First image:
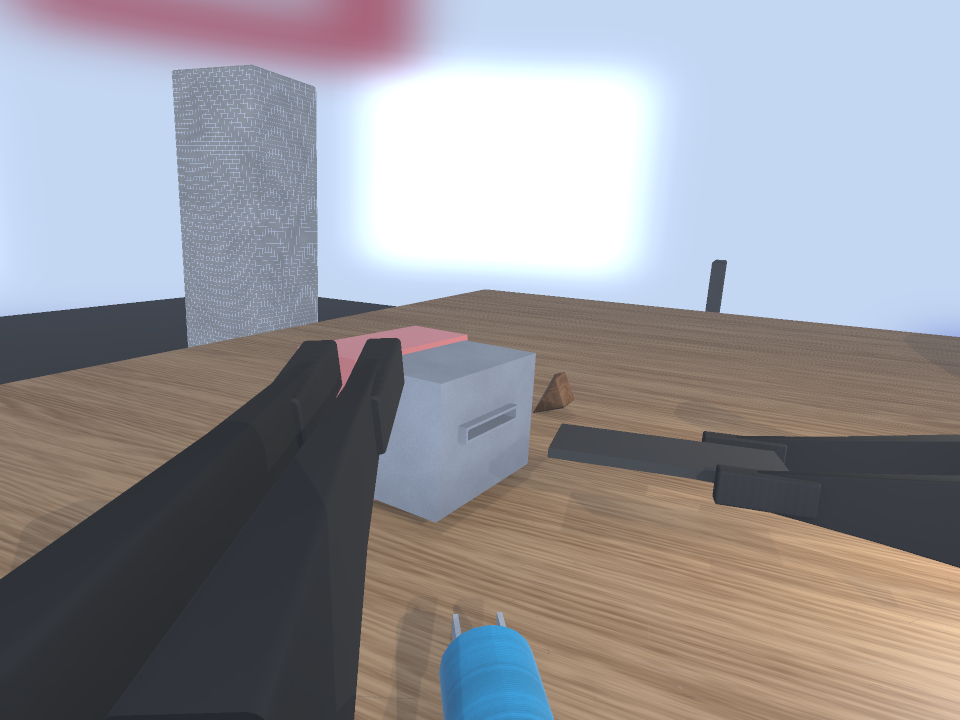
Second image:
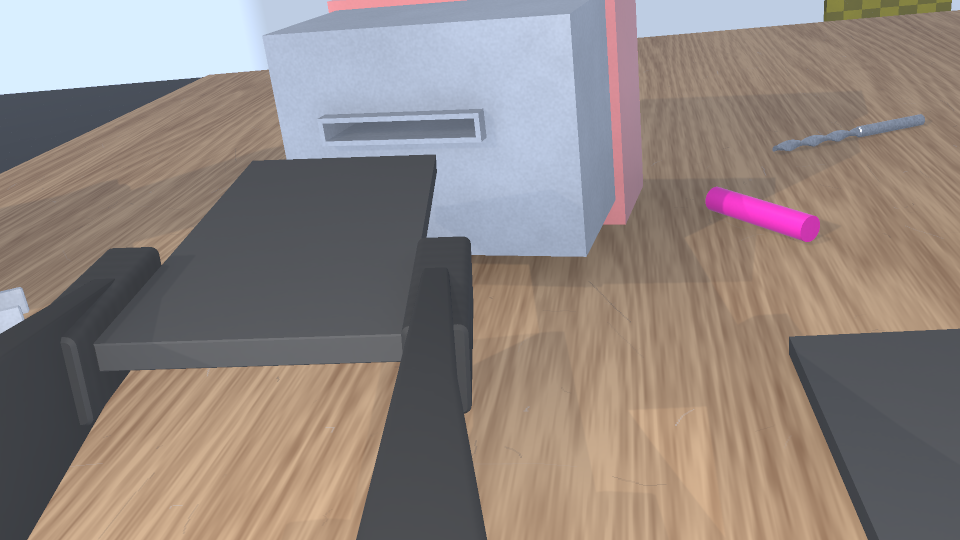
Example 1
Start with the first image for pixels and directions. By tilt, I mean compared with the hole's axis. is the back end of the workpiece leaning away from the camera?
yes
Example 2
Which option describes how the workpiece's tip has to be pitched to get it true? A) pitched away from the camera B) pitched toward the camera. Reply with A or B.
A
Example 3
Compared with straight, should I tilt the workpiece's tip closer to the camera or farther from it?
Farther from the camera.
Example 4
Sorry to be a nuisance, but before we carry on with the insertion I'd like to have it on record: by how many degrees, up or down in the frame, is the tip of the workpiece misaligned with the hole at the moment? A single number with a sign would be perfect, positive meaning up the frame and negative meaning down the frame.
-7°
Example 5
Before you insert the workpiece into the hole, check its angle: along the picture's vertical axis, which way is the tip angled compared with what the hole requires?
Down
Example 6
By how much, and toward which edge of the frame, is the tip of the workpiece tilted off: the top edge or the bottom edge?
7° toward the bottom edge
